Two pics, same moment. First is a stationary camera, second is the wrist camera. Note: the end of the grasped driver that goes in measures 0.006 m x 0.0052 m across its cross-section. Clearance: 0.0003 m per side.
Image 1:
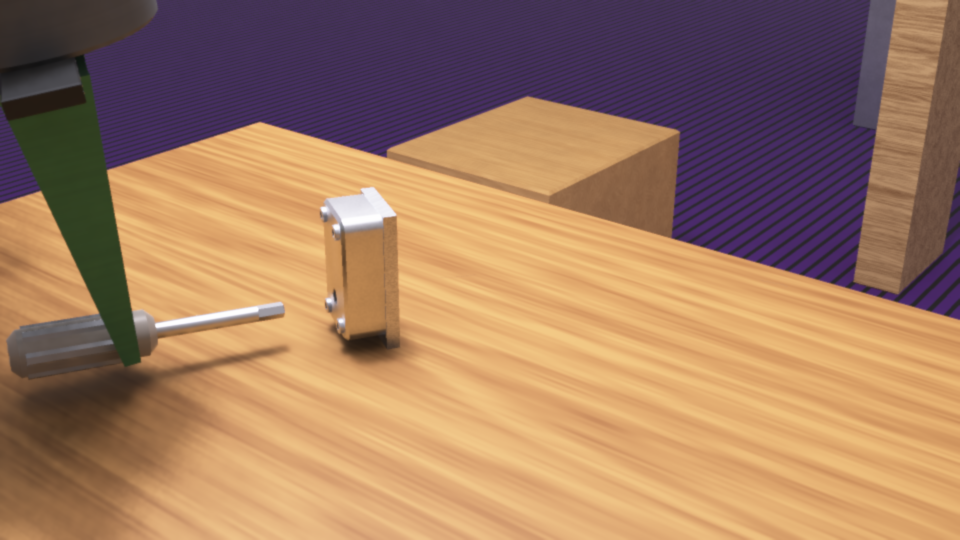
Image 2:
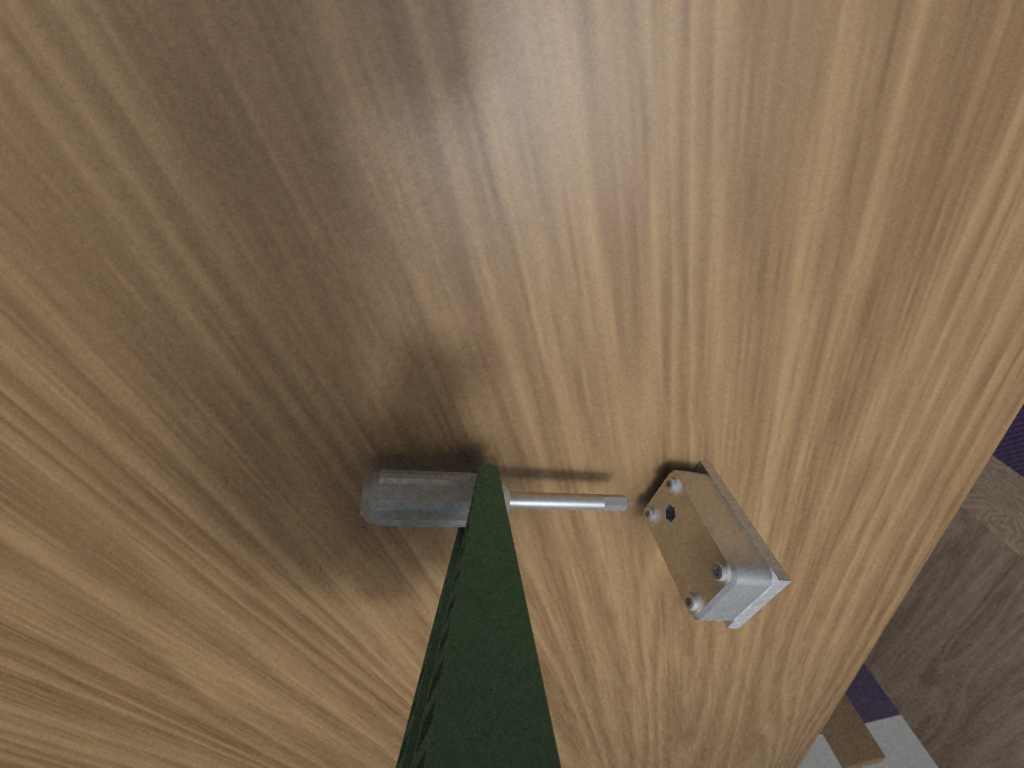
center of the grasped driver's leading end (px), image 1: [283, 309]
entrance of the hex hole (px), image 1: [334, 296]
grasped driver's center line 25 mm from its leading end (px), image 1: [216, 320]
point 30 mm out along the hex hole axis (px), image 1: [255, 308]
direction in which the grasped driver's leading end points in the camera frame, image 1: [0.90, -0.15, 0.40]
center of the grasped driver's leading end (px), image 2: [624, 502]
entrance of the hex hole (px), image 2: [669, 513]
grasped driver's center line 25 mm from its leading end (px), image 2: [564, 501]
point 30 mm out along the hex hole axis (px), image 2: [602, 506]
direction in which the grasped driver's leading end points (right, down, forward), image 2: [0.96, 0.09, 0.26]
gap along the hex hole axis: 19.7 mm
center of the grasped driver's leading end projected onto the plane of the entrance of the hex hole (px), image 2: [667, 507]
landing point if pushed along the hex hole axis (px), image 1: [334, 301]

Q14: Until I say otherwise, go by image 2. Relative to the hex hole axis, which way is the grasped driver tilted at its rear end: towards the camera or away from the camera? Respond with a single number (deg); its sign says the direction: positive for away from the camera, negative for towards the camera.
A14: 2

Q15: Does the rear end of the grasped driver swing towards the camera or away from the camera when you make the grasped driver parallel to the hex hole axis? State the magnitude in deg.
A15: 2° towards

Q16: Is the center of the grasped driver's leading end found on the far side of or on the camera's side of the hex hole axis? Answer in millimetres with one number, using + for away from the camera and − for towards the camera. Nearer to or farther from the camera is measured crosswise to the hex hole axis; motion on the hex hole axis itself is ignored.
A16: 1.3

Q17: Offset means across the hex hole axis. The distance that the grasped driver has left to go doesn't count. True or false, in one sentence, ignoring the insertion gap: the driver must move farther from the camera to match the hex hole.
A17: False, it must not move farther from the camera.

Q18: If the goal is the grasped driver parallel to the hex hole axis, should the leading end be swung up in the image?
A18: no

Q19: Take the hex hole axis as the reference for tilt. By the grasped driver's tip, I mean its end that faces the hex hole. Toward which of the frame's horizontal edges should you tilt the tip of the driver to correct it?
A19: Toward the bottom edge
